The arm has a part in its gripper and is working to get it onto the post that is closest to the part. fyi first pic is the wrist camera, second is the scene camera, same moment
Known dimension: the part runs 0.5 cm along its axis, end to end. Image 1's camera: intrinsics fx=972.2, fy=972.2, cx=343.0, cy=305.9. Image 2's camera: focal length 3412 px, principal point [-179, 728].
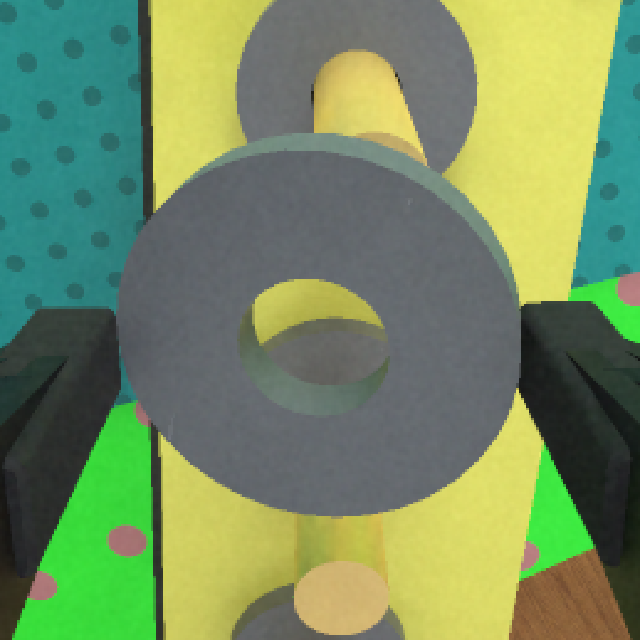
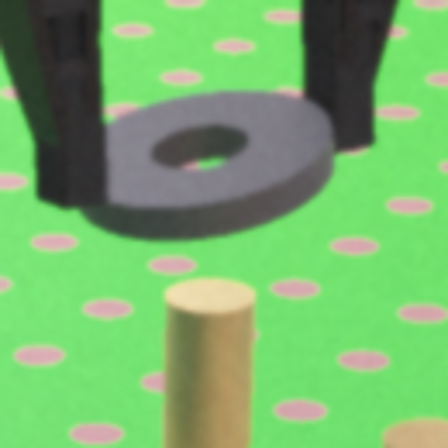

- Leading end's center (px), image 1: [324, 322]
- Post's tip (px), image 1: [373, 190]
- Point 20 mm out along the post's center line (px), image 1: [387, 266]
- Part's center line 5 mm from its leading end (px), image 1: [313, 348]
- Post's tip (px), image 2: [210, 295]
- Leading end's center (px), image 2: [204, 182]
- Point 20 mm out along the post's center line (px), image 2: [214, 153]
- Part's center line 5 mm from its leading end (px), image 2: [199, 148]
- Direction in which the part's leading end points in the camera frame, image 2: [0.19, 0.82, 0.54]
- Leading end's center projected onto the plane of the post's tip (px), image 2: [201, 316]
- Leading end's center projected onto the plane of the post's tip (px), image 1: [322, 243]

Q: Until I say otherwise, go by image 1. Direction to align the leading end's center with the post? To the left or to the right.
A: Right

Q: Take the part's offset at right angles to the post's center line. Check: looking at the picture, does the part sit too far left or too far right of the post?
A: Too far left

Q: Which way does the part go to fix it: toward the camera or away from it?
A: Toward the camera, 5.3 mm.

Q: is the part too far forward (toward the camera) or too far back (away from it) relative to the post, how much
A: too far back, 5.3 mm

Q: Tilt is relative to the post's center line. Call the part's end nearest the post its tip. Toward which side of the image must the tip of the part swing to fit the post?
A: Left

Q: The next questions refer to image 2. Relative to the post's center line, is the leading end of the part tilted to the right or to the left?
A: Right

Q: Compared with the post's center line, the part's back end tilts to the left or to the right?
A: Left
